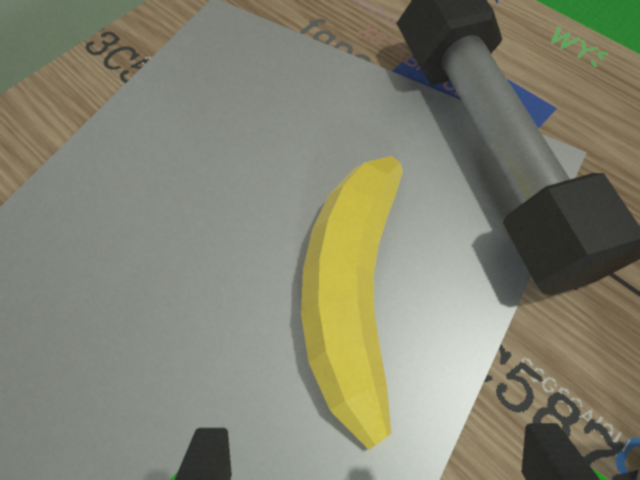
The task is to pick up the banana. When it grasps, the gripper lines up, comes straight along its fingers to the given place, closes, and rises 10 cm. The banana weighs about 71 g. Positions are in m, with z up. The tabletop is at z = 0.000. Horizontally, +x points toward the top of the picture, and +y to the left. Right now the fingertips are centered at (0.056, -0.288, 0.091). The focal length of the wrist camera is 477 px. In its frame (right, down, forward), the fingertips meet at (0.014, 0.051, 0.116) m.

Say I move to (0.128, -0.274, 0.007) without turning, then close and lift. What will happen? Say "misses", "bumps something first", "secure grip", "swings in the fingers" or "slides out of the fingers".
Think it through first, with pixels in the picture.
Open fingertips: (248, 291) and (400, 288)
Their height above the table: 0.007 m
Way in: clear.
The fingers overlap it by 0.031 m from their tips.
Width at the pads: 0.033 m
Once gripped, the pads press on it head-on.
Weight: about 71 g
Center of mass: (349, 275)
The pads can hold that.
Answer: secure grip

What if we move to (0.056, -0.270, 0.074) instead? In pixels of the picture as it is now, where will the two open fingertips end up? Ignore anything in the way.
(176, 454) and (433, 450)

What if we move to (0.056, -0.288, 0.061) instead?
(250, 455) and (486, 452)

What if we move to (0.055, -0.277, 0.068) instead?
(209, 459) and (457, 456)

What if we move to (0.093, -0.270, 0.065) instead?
(199, 331) and (416, 328)

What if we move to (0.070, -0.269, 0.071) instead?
(185, 402) and (425, 398)

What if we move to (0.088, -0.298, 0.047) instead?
(291, 357) and (491, 353)
